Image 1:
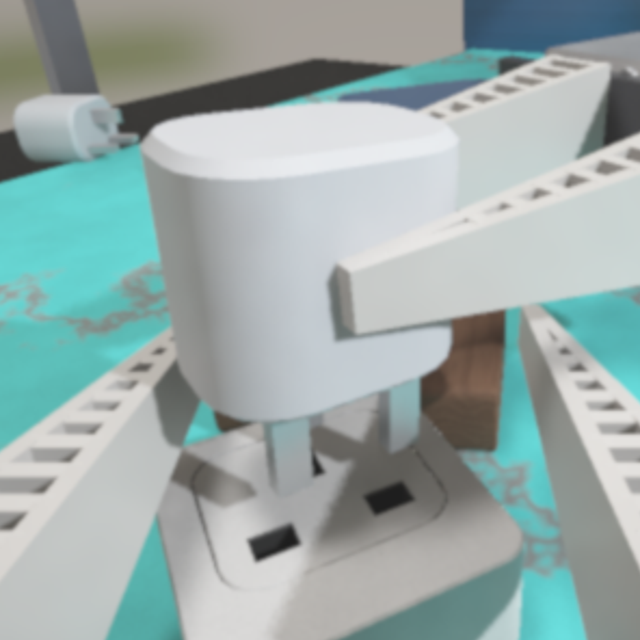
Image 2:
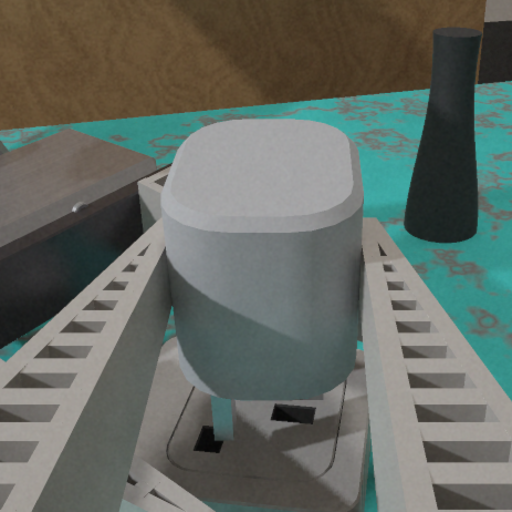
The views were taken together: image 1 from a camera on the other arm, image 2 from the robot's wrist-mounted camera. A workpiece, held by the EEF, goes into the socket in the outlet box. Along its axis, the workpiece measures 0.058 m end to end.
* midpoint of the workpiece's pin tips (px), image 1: [322, 438]
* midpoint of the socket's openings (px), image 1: [315, 486]
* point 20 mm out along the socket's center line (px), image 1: [302, 401]
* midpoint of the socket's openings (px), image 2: [262, 410]
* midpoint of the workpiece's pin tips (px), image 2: [272, 395]
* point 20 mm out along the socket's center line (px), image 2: [259, 340]
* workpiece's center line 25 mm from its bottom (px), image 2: [269, 306]
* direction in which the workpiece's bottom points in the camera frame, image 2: [0.00, 0.85, 0.52]
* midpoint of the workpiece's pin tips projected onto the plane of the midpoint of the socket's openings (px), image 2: [273, 422]
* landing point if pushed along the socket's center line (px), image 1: [327, 469]

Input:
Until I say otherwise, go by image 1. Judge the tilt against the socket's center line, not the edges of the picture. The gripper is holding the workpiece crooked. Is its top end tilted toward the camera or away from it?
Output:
away

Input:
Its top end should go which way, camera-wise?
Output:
Toward the camera.

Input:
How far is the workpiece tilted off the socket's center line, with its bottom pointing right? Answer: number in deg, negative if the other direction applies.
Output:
-3.7

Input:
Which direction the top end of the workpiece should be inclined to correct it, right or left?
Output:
It should be inclined to the left.

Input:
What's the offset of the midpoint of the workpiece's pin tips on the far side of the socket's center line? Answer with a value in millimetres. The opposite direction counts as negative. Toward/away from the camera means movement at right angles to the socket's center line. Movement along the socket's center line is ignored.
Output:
4.2

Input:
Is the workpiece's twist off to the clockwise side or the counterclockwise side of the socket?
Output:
counterclockwise

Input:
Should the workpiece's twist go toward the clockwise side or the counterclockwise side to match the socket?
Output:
clockwise

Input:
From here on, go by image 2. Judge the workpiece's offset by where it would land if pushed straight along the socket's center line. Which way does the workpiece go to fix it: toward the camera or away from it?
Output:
Away from the camera, 4.3 mm.

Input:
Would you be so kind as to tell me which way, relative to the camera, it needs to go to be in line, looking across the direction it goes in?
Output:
Away from the camera
